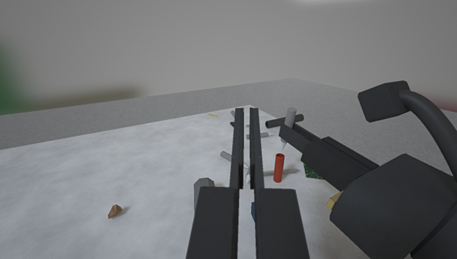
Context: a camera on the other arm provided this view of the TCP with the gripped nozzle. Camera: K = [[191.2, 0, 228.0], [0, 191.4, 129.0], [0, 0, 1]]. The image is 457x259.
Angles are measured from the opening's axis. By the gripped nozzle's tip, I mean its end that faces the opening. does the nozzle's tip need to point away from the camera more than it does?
no

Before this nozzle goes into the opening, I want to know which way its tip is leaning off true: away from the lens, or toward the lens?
Away from the lens

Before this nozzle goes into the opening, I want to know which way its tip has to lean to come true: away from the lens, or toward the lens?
Toward the lens

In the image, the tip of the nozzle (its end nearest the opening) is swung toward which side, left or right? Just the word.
left

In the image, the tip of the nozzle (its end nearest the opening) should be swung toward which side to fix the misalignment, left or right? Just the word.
right
